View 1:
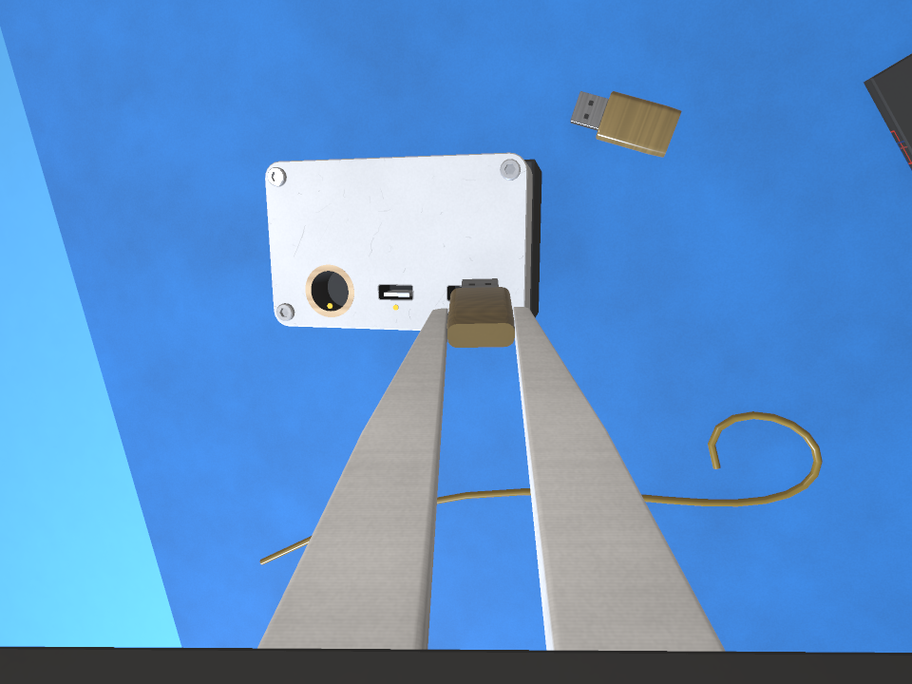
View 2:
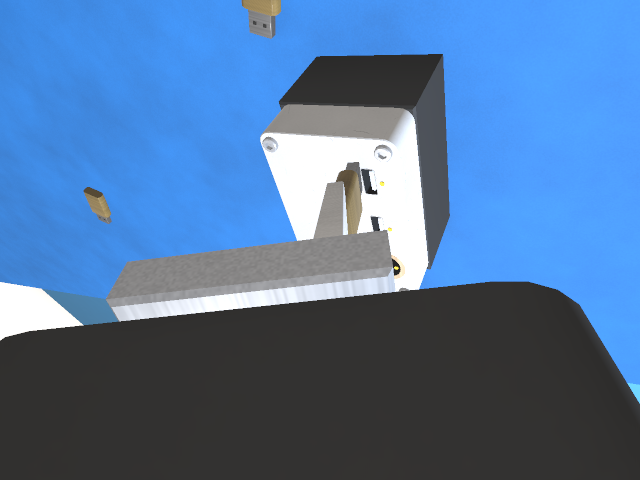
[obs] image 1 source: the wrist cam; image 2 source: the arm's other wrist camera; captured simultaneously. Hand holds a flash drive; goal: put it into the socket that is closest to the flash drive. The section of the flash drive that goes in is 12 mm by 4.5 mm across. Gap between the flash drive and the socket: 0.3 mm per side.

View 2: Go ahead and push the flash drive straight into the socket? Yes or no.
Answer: No. Tilt the flash drive's tail end 7 degrees left and 17 degrees away from the camera, pivoting on its tip. Move the flash drive 6.0 mm right and 3.3 mm away from the camera. Then slide it straight in.
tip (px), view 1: [480, 285]
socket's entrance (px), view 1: [465, 293]
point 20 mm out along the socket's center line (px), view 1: [452, 300]
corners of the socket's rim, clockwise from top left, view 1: [447, 285], [483, 286], [483, 301], [447, 300]
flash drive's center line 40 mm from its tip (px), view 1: [480, 335]
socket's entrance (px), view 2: [369, 182]
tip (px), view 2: [355, 176]
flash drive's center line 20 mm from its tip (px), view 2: [347, 203]
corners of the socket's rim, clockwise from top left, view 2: [360, 168], [373, 170], [377, 194], [365, 193]
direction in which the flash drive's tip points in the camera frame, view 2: [0.20, -0.60, 0.78]
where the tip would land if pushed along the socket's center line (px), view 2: [358, 169]
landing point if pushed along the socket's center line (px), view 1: [482, 284]
